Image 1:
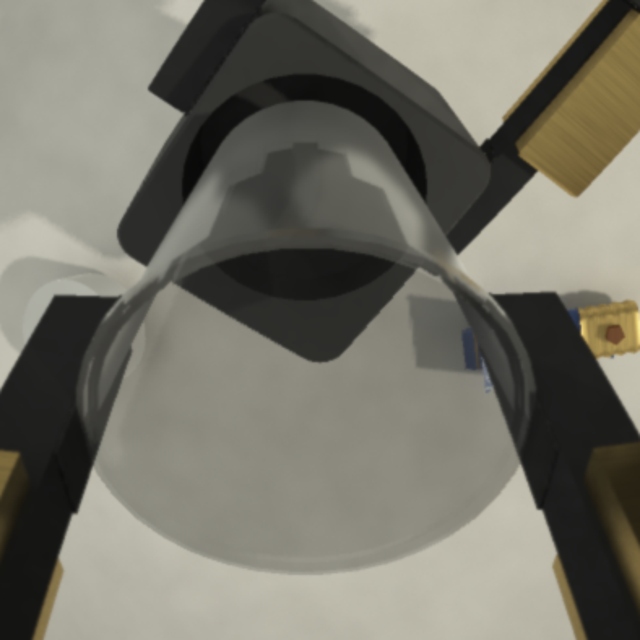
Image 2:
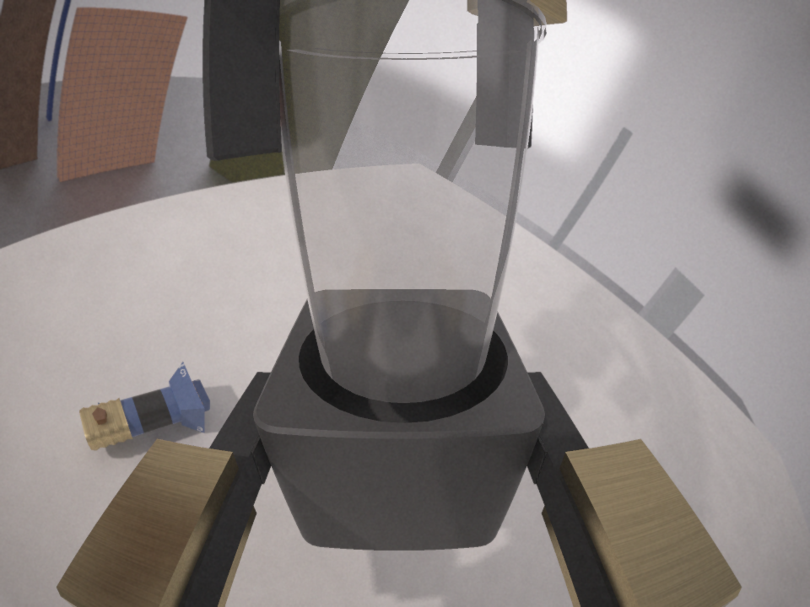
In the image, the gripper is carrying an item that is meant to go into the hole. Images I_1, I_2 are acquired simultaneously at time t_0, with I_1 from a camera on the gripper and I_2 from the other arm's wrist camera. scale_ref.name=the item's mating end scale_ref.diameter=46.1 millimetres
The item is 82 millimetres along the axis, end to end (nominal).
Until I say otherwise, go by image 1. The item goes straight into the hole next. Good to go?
Yes. It's lined up and straight, so push it straight in.
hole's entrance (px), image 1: (304, 195)
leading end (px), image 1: (304, 195)
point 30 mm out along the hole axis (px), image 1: (304, 255)
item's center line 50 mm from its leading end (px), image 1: (305, 311)
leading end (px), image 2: (403, 346)
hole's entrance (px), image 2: (403, 347)
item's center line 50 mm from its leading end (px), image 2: (404, 160)
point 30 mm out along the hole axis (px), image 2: (404, 243)
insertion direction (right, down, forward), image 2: [0.00, 0.89, 0.45]
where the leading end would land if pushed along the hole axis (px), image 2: (403, 347)
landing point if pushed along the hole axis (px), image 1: (304, 195)
